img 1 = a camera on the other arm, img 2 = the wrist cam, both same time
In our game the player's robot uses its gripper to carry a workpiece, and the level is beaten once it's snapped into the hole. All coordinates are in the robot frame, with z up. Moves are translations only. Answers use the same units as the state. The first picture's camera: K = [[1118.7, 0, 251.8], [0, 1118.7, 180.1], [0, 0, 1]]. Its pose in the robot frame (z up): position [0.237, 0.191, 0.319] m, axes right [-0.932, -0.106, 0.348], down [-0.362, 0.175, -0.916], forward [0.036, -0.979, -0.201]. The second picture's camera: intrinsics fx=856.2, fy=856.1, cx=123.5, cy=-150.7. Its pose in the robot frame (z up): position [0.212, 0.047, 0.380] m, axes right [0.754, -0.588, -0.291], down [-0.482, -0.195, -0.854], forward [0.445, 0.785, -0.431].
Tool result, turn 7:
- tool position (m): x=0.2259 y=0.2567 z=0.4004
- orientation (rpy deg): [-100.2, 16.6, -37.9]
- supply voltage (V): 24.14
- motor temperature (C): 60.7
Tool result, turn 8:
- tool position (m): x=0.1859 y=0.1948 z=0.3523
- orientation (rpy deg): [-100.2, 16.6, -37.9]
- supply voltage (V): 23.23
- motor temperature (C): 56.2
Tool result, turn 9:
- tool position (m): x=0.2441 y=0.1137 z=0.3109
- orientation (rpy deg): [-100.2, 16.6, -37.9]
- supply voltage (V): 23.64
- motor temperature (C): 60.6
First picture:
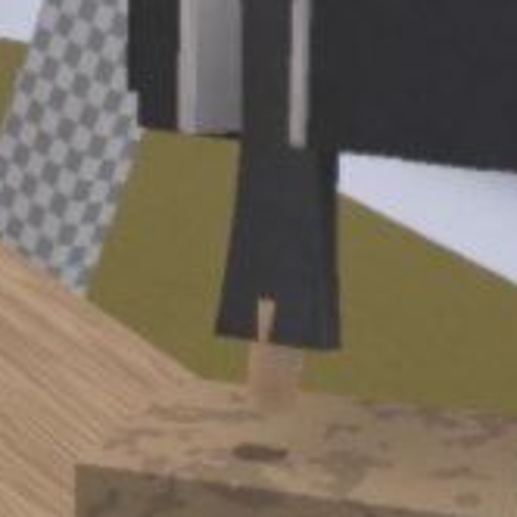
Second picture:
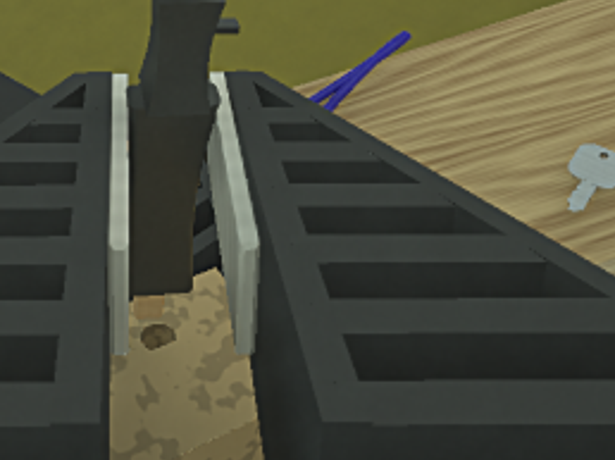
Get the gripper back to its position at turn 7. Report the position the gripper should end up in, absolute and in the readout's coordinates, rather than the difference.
x=0.2259 y=0.2567 z=0.4004
